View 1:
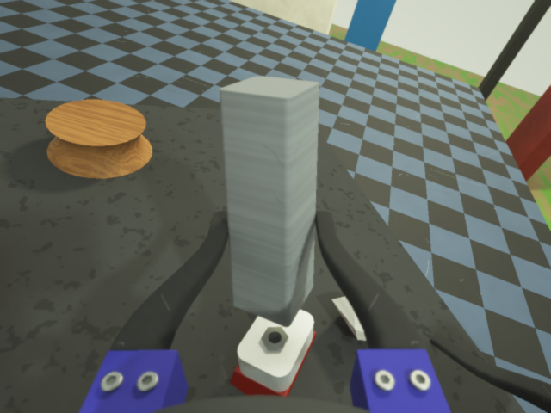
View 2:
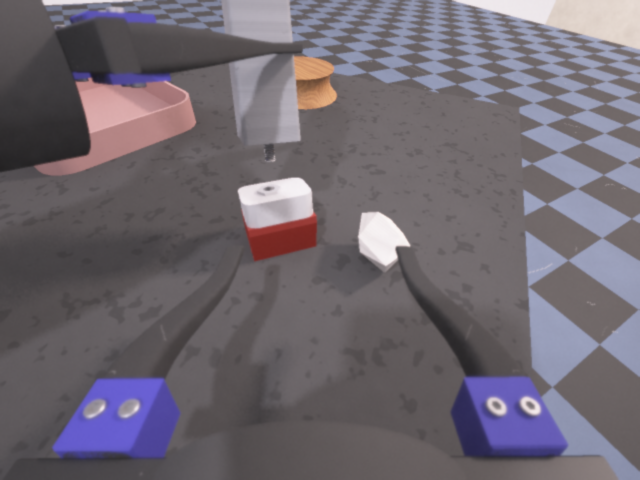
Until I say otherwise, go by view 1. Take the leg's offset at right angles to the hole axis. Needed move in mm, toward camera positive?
4 mm

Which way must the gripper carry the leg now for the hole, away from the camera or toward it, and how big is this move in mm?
Toward the camera, 4 mm.

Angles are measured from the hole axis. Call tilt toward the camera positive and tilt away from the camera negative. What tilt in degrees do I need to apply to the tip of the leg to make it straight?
-3°

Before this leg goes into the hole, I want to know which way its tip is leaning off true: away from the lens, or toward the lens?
Toward the lens

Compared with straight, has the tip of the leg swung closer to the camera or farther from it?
closer
